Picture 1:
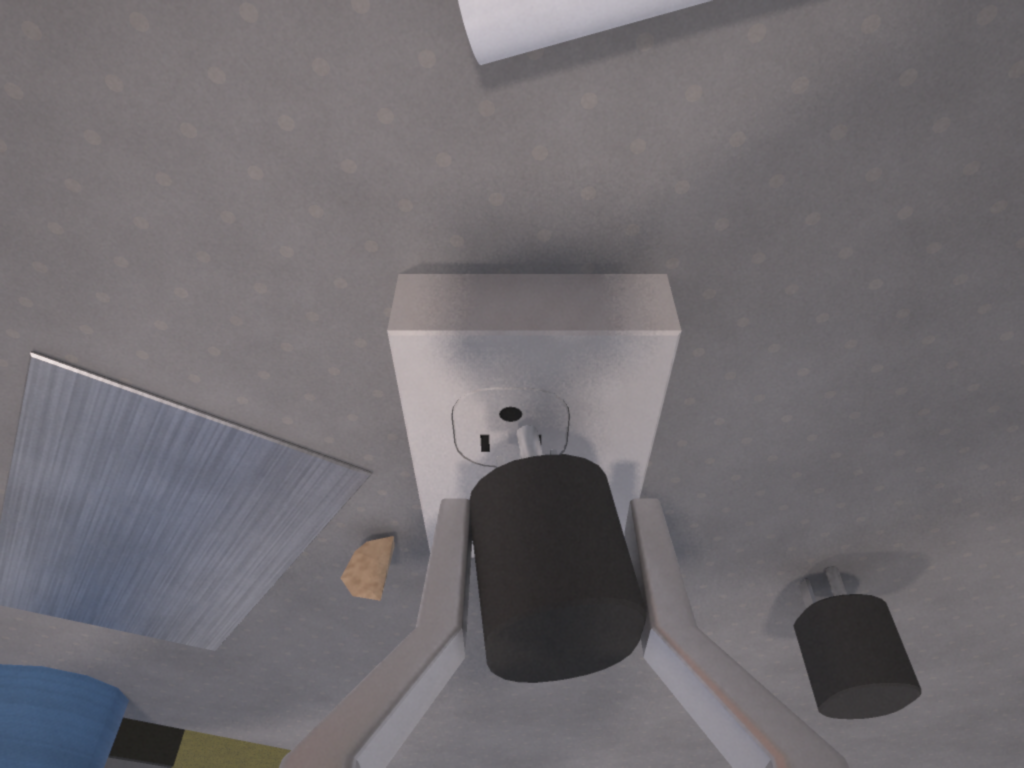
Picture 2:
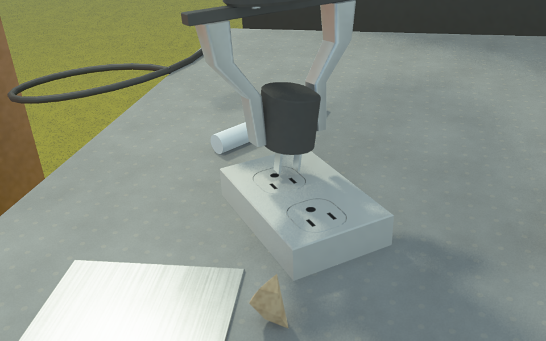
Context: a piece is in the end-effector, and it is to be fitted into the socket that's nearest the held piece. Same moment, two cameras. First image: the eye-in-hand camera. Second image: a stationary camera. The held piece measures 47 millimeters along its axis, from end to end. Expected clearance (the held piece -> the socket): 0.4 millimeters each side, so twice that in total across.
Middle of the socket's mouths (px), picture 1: (510, 430)
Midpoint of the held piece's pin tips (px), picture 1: (526, 446)
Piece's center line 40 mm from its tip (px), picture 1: (559, 612)
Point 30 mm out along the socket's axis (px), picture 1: (510, 541)
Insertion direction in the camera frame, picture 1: [0.00, -0.73, 0.68]
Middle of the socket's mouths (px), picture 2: (279, 179)
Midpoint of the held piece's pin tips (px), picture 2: (282, 167)
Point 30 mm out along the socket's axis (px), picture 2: (277, 133)
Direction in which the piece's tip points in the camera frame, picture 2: [-0.09, 0.90, 0.43]
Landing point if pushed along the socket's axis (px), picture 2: (282, 176)
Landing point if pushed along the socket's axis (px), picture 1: (526, 424)

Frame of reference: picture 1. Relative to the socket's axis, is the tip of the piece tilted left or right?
Left

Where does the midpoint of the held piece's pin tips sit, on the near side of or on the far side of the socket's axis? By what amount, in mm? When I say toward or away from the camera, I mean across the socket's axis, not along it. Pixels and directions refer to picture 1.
Near side, 2.1 mm

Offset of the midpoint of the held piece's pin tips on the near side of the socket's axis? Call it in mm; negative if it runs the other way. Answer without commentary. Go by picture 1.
2.1

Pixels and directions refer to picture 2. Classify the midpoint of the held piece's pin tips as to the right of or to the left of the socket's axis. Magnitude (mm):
Right, 2.3 mm

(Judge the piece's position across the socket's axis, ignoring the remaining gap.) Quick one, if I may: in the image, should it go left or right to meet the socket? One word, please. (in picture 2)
left

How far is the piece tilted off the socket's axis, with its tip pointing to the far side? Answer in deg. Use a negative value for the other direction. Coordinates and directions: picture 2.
-3.7
